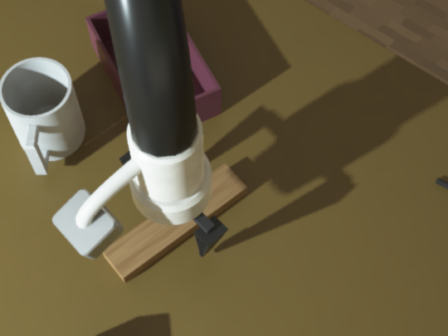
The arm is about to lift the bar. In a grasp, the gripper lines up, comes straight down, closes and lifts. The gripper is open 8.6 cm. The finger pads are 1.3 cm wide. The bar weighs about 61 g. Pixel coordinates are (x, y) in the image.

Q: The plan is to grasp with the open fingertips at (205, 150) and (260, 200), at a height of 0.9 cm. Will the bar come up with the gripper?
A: Yes
